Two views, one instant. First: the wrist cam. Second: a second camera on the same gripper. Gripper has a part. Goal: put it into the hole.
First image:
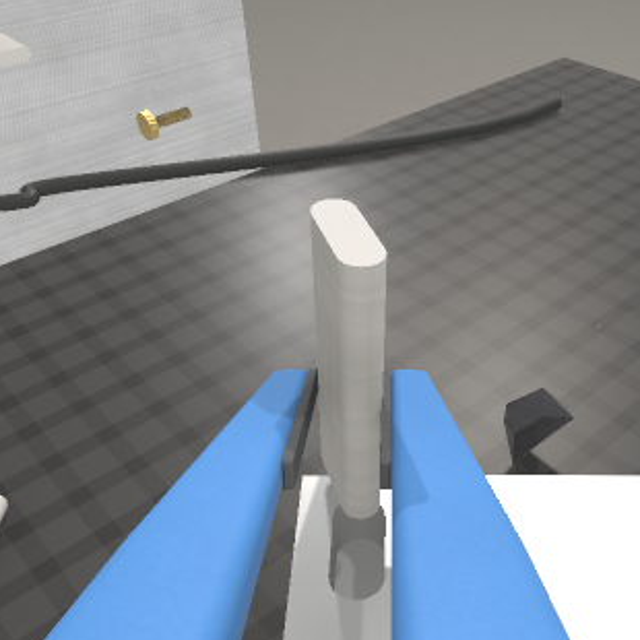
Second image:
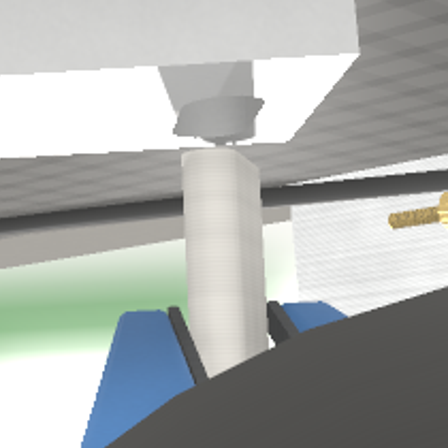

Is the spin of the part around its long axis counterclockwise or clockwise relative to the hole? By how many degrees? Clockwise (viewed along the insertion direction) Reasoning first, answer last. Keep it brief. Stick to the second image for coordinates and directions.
Across its leading end, its midline runs from (195, 165) to (248, 159)
Matched to the hole, that would run from (194, 163) to (248, 161)
So it's rolled about 21° counterclockwise
Final answer: counterclockwise, 21°
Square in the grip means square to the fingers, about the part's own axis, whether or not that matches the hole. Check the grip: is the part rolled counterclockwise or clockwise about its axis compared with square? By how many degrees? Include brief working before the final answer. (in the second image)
Across its leading end, its midline runs from (195, 165) to (248, 159)
Square in the fingers, that would run from (194, 163) to (248, 161)
So it's rolled about 21° counterclockwise
Final answer: counterclockwise, 21°
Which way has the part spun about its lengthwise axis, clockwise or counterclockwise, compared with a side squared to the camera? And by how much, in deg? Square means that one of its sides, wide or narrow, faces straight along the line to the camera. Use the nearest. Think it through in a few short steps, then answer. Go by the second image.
Across its leading end, its midline runs from (195, 165) to (248, 159)
Square to the camera, that would run from (194, 163) to (248, 160)
So it's rolled about 13° counterclockwise
Final answer: counterclockwise, 13°
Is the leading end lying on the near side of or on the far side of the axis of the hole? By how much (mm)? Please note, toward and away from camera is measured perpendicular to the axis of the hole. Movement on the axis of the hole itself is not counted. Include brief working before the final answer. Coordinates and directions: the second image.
The second image: leading end at (221, 162), hole at (216, 118)
The first image: leading end at (349, 479), hole at (358, 545)
Let g be the gap along the axis, d the offset away from the second image's camera, and s the offset to the right in the second image
s ≈ 0.2 mm
In the second image it looks 5.7 mm out along the axis: 0.98 g + 0.22 d = 5.7
In the first image it looks 12.1 mm out along the axis: 0.59 g + 0.8 d - 0.05 s = 12.1
Solving: g = 2.9 mm, d = 13.0 mm
Final answer: far side, 13.0 mm
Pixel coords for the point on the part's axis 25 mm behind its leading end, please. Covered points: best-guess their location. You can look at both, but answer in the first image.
(348, 378)
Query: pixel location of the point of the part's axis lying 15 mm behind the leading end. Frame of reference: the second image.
(227, 278)
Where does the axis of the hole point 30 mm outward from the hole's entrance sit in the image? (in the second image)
(236, 370)
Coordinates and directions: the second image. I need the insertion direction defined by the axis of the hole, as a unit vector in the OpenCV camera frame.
[-0.05, -0.99, 0.16]
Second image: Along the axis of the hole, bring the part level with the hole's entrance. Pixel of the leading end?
(219, 140)
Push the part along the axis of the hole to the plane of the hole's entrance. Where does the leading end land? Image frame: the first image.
(350, 489)
